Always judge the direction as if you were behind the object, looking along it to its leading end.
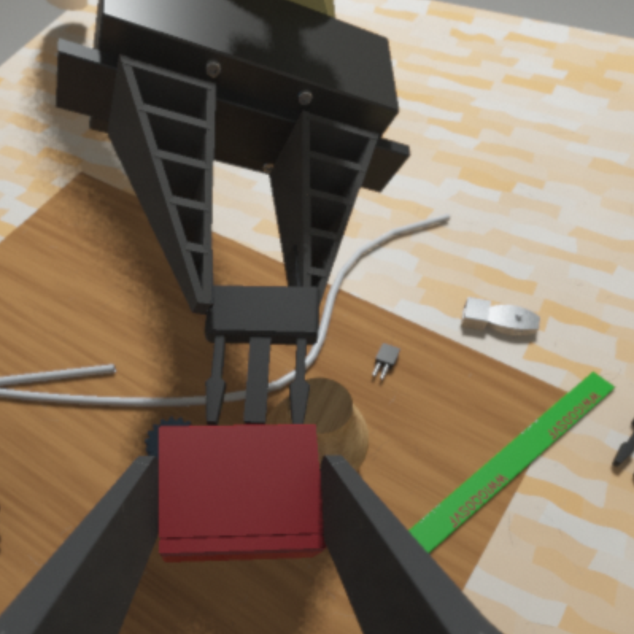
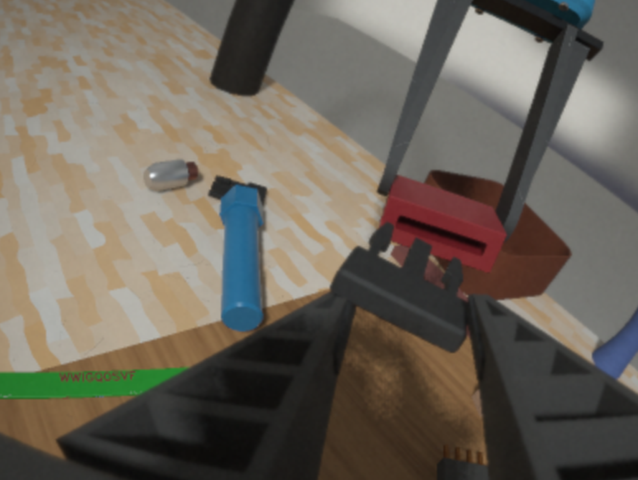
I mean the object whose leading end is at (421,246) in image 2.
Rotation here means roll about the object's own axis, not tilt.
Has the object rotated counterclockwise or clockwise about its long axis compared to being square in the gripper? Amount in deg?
24 degrees clockwise

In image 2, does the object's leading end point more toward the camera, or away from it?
away
